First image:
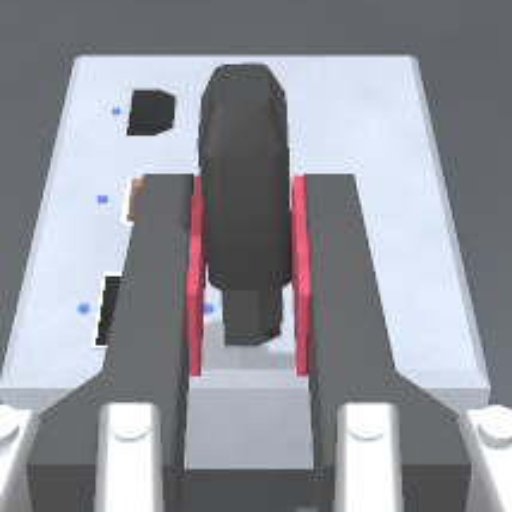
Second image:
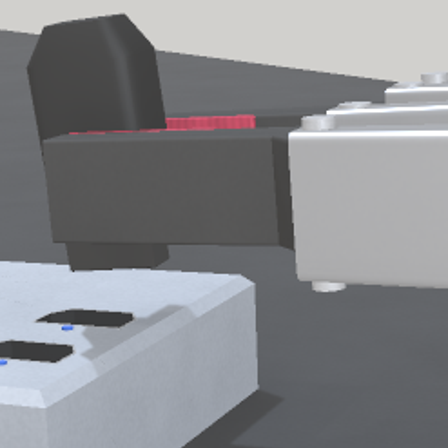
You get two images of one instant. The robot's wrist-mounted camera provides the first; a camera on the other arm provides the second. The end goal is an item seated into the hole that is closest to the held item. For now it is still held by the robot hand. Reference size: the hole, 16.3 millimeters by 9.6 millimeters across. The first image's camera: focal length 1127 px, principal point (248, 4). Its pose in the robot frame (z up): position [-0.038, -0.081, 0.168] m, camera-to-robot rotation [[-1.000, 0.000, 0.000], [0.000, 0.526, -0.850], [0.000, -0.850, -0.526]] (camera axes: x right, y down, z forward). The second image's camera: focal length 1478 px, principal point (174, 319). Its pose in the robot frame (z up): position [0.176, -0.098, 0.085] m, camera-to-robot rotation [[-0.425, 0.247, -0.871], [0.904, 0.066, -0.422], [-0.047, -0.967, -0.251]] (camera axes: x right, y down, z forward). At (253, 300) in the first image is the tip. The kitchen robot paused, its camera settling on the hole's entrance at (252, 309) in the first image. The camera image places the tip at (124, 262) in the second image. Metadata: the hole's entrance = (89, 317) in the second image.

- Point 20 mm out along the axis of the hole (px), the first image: (252, 222)
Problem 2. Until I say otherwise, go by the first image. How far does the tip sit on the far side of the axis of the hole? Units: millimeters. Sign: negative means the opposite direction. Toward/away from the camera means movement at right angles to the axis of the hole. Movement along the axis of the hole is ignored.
-7.4
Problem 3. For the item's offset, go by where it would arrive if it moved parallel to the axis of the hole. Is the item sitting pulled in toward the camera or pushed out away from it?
Pulled in toward the camera, 7.4 mm.
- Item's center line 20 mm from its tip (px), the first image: (247, 198)
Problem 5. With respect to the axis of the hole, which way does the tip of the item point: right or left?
Right
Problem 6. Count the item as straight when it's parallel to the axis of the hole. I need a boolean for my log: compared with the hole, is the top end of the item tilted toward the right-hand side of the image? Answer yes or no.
no
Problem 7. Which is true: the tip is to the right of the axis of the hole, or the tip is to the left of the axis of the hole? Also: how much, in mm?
0.2 mm right
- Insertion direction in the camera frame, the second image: [0.05, 0.97, 0.25]
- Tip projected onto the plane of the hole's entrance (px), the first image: (253, 342)
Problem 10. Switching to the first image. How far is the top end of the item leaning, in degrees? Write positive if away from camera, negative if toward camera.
+5°
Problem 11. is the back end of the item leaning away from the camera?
yes
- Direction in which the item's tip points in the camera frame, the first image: [0.05, 0.90, 0.44]
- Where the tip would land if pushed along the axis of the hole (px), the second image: (128, 320)
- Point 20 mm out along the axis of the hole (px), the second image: (82, 202)
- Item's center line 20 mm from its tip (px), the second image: (105, 145)
